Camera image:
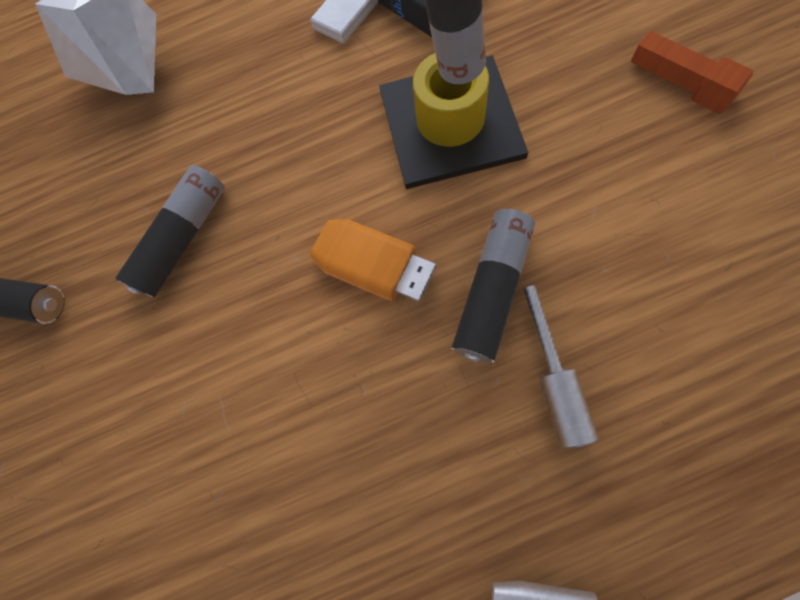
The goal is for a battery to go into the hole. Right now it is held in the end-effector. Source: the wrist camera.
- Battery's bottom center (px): (462, 64)
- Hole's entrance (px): (450, 78)
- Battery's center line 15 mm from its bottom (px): (456, 24)
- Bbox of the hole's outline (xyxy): [429, 61, 472, 96]
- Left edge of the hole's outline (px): (429, 79)
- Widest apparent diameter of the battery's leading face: 48 px
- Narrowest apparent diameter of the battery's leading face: 38 px
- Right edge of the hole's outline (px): (472, 78)
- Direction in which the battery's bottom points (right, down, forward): [0.23, 0.24, 0.94]
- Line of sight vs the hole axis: 42°
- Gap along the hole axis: 15.8 mm
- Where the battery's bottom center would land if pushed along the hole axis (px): (460, 101)
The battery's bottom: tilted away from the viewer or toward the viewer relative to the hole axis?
Away
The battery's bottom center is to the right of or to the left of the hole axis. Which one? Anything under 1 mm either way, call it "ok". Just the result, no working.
Right
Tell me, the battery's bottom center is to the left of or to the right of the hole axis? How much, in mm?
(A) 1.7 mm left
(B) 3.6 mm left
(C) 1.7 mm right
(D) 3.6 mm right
D
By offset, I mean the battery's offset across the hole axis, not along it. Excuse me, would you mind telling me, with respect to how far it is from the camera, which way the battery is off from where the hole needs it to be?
Too near the camera
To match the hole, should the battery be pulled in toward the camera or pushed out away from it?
Pushed out
